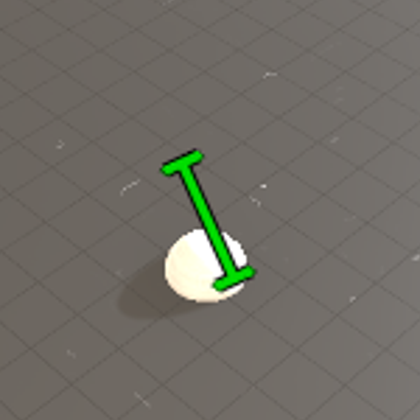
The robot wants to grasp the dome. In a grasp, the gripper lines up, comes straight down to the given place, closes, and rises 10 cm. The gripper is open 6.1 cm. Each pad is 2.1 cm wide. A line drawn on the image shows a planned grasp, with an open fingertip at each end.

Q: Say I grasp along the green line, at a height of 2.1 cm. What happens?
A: The fingers miss it, and close on air.
